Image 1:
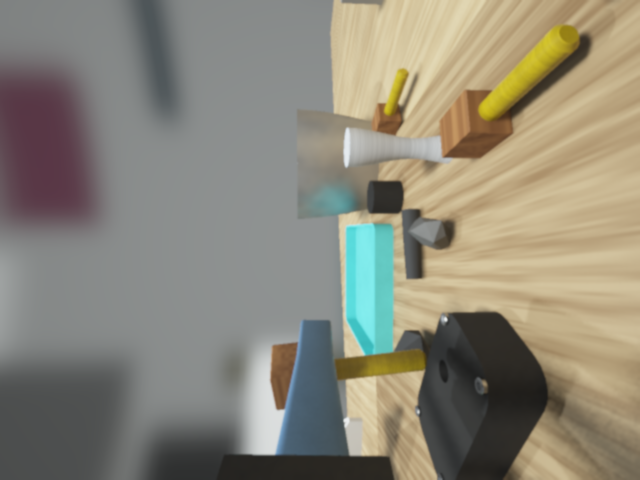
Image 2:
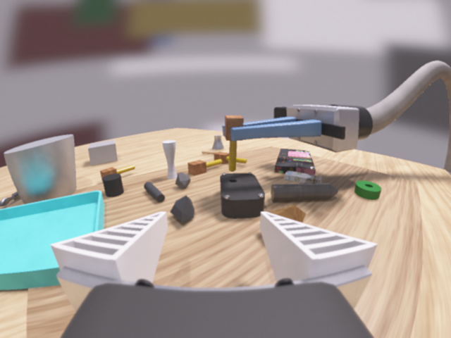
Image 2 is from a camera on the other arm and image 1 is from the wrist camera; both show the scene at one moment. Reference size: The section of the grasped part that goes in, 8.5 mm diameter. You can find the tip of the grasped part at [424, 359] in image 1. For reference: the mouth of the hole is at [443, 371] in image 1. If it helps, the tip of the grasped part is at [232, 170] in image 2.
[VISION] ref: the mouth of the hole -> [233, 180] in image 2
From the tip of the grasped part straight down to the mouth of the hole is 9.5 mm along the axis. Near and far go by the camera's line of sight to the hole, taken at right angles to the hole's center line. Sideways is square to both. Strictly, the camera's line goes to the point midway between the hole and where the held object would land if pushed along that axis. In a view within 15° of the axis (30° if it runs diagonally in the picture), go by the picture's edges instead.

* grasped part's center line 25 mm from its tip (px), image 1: [363, 366]
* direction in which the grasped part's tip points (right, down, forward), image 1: [0.99, -0.10, 0.04]
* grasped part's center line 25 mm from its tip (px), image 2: [233, 149]
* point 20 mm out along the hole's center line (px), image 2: [233, 163]
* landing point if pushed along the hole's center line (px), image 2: [232, 178]
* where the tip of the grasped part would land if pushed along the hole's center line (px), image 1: [447, 358]
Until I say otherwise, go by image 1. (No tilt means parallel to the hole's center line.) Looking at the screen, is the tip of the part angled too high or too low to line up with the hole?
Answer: Too high
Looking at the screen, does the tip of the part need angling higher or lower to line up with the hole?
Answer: Lower
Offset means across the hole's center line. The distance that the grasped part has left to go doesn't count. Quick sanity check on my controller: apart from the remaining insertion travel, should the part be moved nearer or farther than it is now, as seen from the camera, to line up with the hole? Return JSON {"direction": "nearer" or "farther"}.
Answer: {"direction": "farther"}
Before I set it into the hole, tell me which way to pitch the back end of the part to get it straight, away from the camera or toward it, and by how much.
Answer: Toward the camera by 3°
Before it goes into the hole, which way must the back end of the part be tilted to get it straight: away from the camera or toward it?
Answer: The back end must be tilted 3° toward the camera.
